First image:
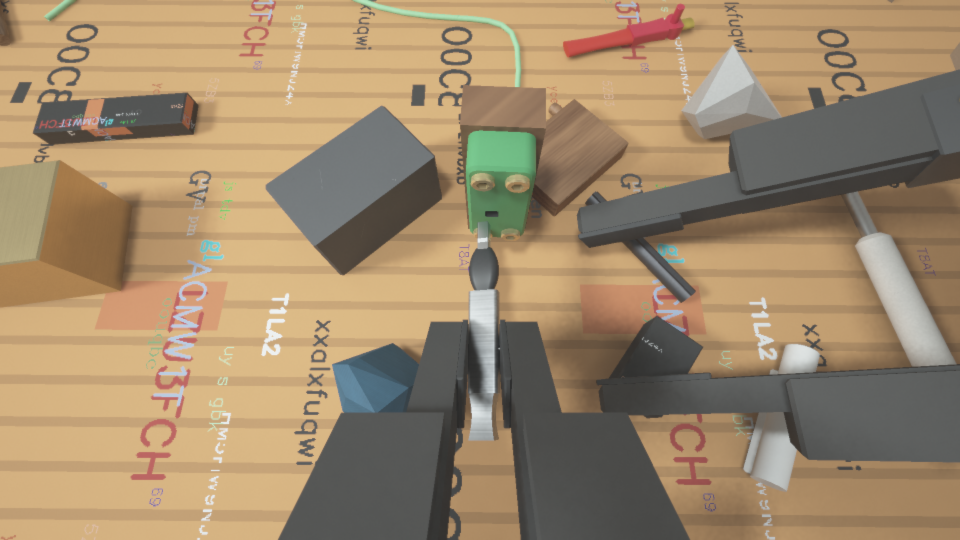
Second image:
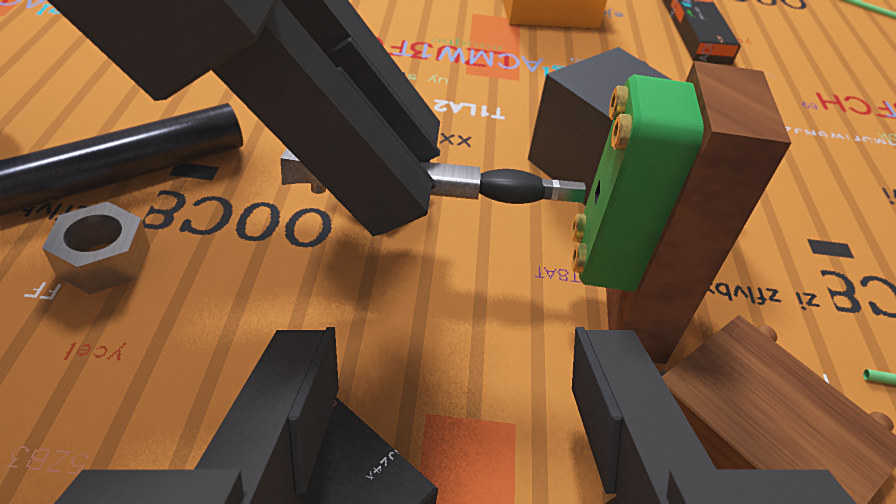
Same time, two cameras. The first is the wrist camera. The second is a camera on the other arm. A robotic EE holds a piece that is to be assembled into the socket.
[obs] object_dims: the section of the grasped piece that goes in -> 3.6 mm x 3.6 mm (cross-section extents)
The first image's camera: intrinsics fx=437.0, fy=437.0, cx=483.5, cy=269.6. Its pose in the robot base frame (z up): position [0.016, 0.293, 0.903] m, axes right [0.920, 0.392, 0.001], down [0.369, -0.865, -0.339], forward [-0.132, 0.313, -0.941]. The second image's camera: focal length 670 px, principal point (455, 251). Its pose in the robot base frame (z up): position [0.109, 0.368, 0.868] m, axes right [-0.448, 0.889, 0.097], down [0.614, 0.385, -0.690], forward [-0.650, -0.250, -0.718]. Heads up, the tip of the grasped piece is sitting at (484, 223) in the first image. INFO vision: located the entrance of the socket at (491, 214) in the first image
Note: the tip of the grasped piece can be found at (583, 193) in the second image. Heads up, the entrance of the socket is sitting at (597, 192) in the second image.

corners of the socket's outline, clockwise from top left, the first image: (485, 210), (498, 211), (498, 217), (485, 216)
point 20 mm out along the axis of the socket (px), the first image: (489, 271)
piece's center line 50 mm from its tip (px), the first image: (484, 379)
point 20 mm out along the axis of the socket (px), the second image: (506, 179)
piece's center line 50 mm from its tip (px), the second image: (359, 171)
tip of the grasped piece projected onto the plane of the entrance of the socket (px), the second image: (594, 194)
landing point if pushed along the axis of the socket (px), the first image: (484, 217)
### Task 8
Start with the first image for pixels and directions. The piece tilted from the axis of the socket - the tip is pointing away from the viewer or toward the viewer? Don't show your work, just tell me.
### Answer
toward
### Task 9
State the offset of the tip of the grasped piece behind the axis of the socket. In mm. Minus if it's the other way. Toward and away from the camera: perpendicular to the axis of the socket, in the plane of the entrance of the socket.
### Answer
3
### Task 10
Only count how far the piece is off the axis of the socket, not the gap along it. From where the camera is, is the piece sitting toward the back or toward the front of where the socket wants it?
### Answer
back
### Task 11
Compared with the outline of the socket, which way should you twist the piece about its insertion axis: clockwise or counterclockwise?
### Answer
Twist it clockwise.
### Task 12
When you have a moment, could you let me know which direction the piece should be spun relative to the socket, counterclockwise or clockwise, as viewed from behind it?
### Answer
Clockwise
